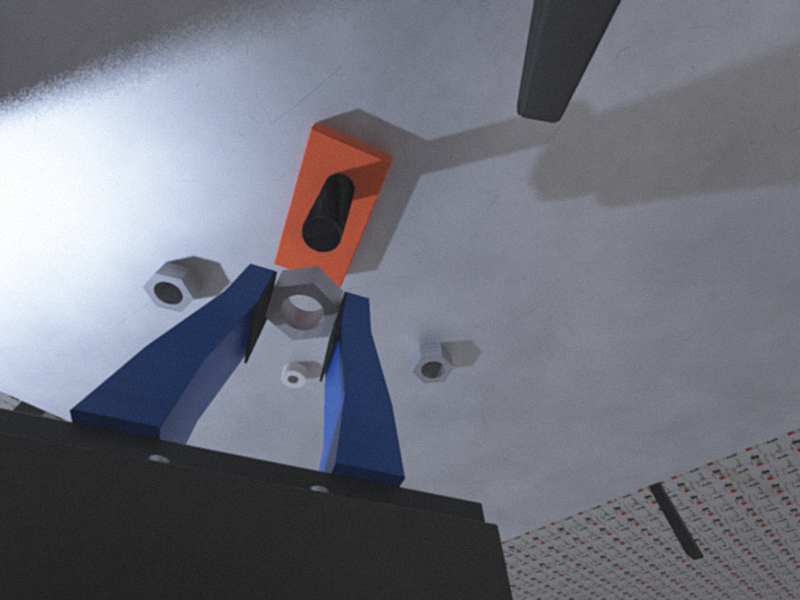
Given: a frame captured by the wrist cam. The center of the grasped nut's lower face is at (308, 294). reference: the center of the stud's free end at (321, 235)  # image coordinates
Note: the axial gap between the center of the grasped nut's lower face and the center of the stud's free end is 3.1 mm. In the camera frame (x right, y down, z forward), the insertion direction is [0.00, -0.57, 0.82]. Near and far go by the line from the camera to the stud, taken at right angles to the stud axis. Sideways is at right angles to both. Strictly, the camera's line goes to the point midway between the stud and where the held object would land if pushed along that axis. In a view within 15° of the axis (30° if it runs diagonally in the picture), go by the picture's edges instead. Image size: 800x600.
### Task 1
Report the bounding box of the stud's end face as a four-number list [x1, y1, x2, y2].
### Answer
[302, 217, 339, 252]

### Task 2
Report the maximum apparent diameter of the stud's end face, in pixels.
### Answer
39 px

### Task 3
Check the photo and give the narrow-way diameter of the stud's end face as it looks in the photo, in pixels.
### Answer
33 px

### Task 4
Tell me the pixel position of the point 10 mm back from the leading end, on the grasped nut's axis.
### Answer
(304, 308)

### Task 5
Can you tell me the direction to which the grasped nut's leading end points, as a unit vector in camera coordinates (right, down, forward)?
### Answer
[-0.02, -0.56, 0.83]

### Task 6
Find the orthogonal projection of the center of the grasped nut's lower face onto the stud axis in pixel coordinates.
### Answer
(319, 238)

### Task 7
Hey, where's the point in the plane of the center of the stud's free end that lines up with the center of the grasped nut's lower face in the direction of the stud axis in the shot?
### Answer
(309, 290)

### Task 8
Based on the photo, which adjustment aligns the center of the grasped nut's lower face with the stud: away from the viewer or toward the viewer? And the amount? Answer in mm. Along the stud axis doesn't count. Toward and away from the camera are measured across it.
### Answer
toward, 26.4 mm

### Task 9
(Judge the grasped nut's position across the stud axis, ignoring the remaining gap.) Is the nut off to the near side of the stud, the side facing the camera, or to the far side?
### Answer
far

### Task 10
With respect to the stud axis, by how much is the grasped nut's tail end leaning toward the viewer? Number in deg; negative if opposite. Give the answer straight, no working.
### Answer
+1.7

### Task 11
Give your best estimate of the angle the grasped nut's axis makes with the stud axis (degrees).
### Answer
1.8°
